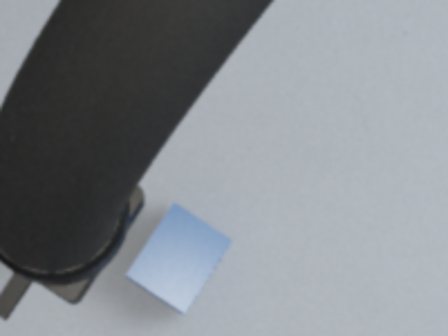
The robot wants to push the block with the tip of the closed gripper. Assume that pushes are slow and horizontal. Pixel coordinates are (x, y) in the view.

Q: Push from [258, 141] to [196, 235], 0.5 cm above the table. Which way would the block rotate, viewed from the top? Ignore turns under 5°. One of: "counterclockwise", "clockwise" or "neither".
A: neither
